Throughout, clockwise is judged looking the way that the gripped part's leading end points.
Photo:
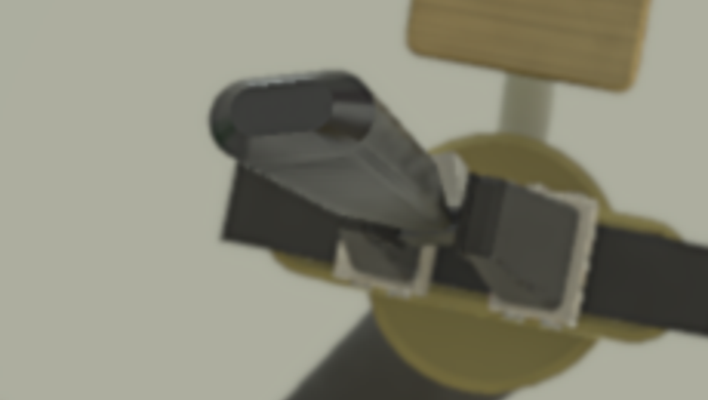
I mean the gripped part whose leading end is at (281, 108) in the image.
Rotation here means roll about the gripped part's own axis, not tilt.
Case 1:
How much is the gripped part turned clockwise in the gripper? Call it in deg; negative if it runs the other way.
16
